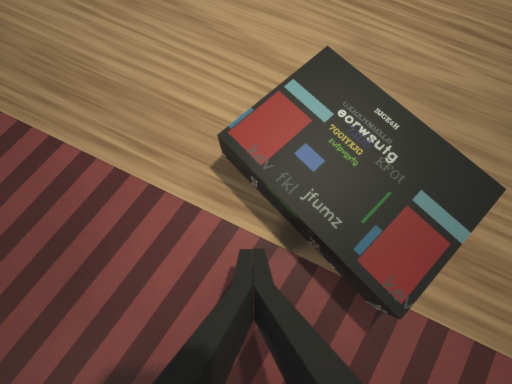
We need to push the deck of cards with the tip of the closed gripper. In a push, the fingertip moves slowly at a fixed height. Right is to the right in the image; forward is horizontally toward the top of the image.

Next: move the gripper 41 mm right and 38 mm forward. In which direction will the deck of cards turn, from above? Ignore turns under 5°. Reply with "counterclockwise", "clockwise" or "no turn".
no turn
